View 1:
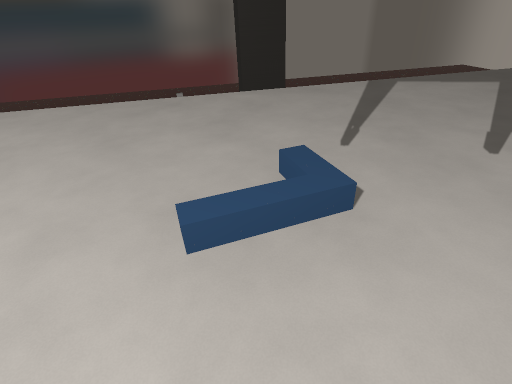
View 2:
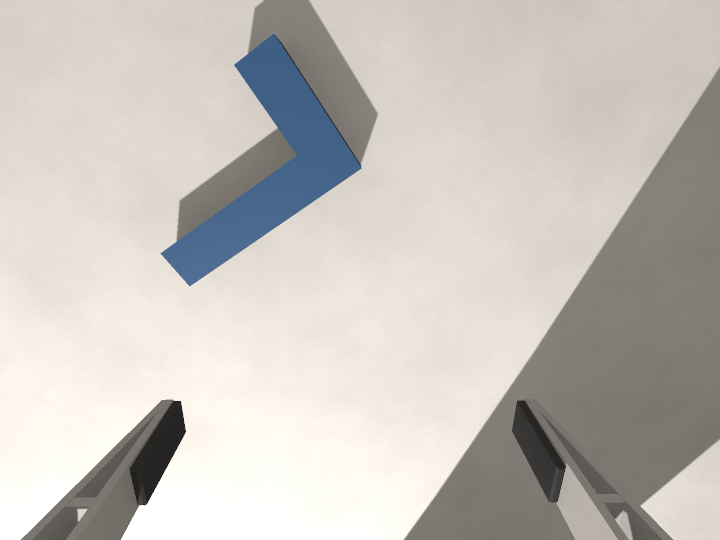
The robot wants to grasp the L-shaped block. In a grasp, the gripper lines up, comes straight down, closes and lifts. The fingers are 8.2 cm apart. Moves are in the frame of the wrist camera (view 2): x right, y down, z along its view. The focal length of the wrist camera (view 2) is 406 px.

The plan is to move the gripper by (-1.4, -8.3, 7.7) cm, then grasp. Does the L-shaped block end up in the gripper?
Yes
